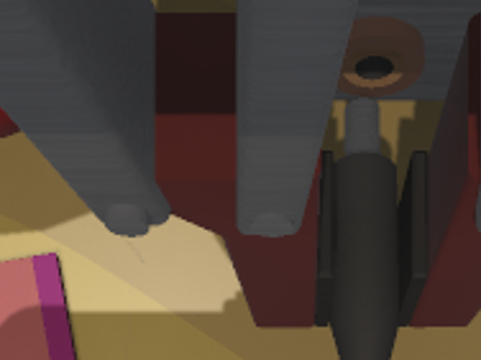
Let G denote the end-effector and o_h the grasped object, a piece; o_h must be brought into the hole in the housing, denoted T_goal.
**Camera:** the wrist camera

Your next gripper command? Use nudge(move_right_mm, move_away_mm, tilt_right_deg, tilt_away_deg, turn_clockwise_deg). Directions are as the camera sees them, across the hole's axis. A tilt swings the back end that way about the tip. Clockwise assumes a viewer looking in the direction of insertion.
nudge(1.9, -1.3, -1, 5, 0)
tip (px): (362, 105)
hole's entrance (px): (374, 68)
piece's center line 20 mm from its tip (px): (363, 229)
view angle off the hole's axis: 58 degrees
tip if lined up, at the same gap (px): (374, 99)
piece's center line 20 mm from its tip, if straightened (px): (362, 234)
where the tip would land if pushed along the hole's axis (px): (362, 73)
